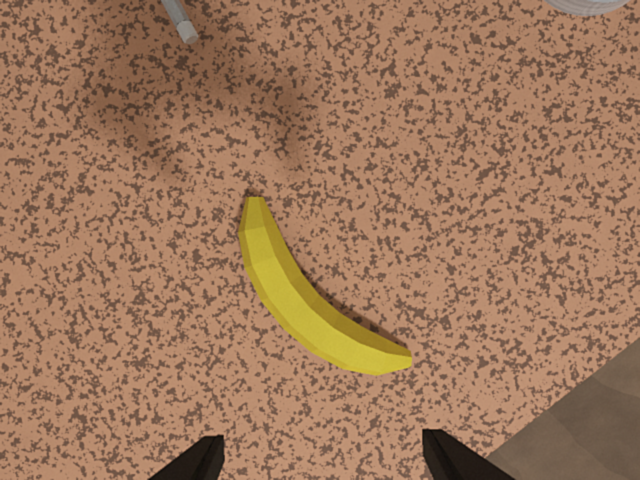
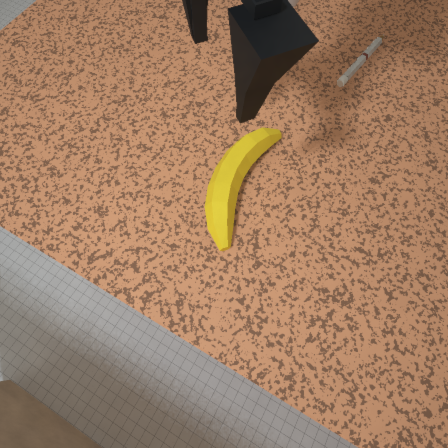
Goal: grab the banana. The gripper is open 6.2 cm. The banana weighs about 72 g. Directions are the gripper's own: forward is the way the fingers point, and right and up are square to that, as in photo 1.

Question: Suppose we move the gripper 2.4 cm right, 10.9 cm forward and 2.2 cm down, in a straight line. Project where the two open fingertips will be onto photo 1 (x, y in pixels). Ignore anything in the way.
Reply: (310, 382) and (417, 378)

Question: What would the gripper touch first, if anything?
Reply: Nothing
